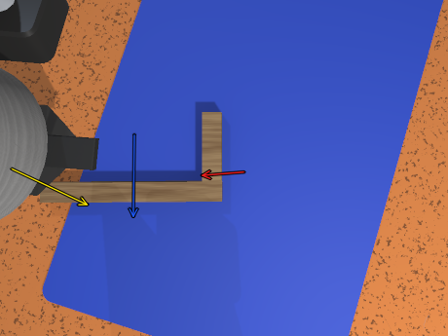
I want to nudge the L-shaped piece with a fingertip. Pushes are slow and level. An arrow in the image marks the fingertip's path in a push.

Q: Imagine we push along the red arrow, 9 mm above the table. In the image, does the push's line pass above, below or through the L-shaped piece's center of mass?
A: Through it

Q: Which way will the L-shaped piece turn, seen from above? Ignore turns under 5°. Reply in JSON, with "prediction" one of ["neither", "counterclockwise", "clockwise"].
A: {"prediction": "neither"}
